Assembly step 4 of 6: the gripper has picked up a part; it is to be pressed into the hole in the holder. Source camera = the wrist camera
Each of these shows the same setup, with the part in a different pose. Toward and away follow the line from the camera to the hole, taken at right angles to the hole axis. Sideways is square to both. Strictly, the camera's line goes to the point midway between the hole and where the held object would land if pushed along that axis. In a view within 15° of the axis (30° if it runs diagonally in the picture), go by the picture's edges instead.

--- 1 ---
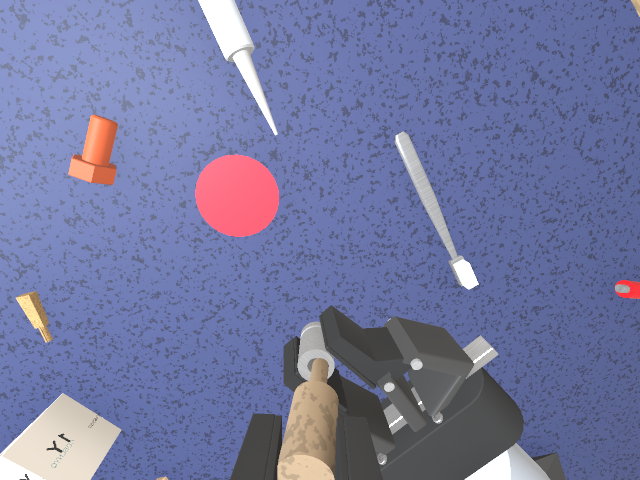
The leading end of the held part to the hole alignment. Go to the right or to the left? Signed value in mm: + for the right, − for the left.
-1.8

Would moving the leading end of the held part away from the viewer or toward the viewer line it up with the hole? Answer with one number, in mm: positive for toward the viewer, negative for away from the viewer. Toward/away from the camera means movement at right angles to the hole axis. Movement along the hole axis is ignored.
-2.9
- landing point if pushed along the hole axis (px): [320, 359]
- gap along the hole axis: 3.2 mm

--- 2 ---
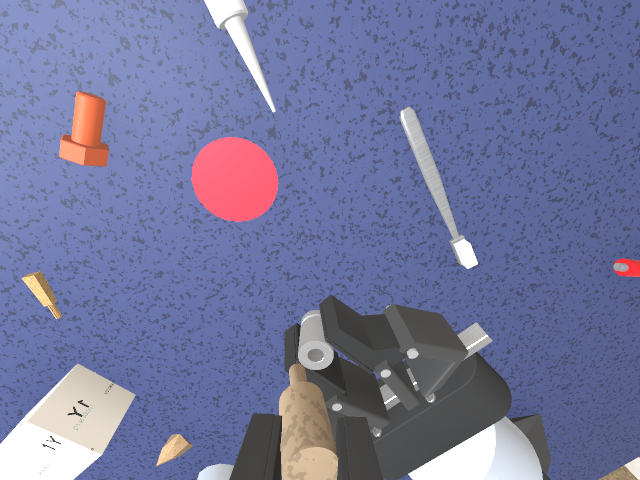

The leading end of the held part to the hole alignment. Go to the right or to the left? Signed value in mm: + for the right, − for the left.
7.2

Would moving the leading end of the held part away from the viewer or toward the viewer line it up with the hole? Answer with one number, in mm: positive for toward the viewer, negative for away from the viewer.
0.5
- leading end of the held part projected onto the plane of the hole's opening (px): [298, 355]
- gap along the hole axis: 8.0 mm

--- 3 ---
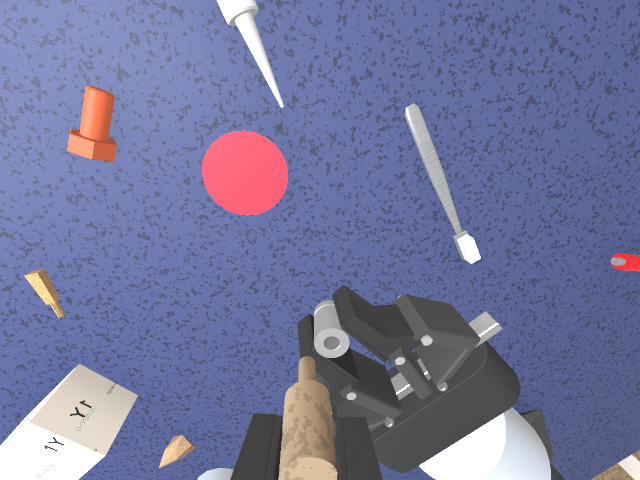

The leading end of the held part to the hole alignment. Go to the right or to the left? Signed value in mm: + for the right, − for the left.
10.3

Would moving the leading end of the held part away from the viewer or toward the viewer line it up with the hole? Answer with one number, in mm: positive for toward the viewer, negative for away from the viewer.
0.7
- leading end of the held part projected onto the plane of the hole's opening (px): [307, 345]
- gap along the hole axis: 9.9 mm

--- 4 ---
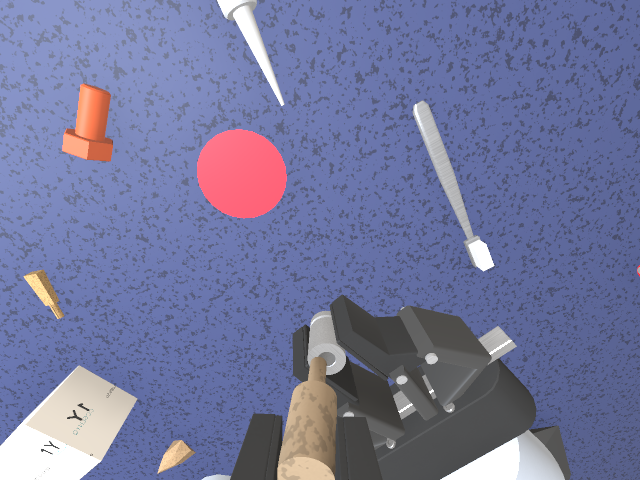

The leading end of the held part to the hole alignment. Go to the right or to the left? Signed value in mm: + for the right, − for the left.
3.1

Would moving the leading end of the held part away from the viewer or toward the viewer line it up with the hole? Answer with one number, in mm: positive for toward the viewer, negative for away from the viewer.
1.5
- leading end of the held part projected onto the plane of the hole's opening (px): [318, 362]
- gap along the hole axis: 0.3 mm

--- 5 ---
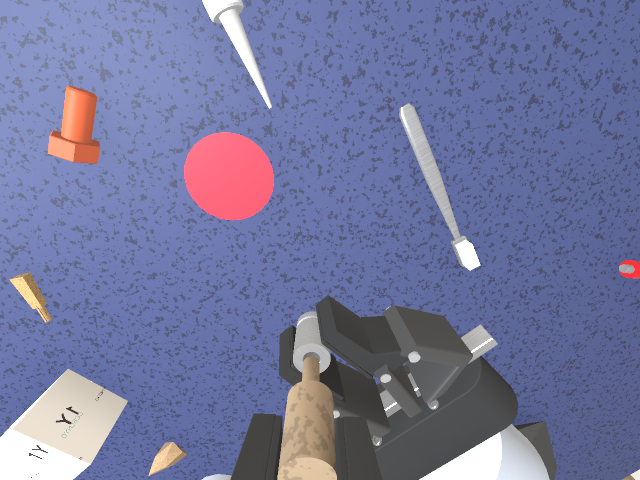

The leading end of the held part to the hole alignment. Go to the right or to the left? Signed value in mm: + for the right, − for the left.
0.0

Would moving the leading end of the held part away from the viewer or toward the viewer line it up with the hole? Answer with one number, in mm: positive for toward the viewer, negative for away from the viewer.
0.0
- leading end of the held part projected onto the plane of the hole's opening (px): [311, 359]
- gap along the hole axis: 1.8 mm

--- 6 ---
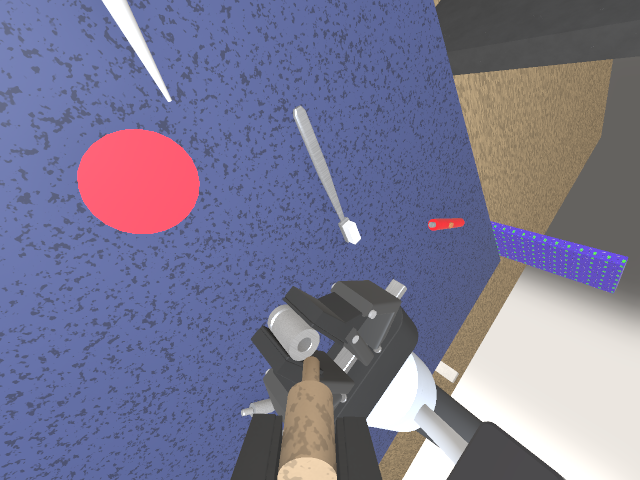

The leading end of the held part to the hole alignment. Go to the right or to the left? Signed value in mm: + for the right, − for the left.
2.5

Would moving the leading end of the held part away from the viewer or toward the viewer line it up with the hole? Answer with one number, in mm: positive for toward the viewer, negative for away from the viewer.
-2.0
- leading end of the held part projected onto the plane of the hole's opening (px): [298, 346]
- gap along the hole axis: 10.7 mm

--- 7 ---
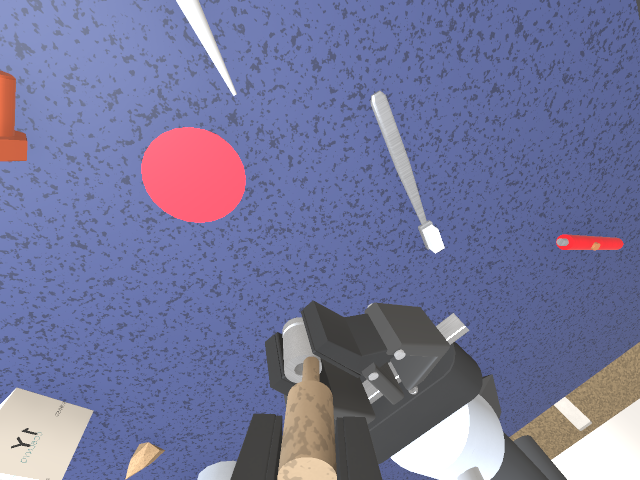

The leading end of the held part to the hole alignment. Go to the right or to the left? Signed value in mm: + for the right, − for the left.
-3.5

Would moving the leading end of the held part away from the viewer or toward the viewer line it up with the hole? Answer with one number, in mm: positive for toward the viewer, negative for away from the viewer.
-3.5
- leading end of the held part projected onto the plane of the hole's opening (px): [311, 361]
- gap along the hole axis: 0.7 mm

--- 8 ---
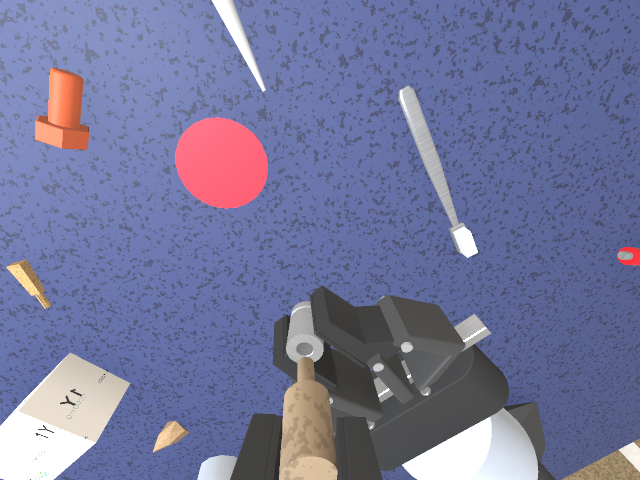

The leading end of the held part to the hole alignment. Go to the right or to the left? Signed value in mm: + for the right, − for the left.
-0.7

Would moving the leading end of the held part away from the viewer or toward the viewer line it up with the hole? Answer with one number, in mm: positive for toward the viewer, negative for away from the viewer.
3.1
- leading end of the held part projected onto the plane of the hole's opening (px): [306, 355]
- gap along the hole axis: 3.9 mm
